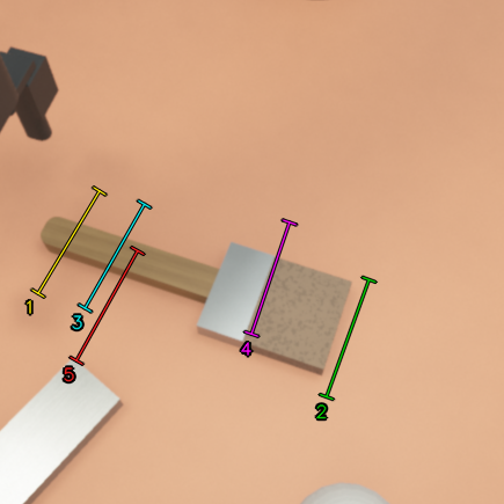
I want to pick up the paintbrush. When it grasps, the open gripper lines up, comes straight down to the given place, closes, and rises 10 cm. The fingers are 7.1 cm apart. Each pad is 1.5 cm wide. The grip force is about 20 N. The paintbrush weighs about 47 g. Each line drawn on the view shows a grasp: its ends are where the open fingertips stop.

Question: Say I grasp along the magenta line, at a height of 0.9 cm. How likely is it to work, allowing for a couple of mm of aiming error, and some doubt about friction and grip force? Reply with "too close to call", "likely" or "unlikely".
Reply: unlikely
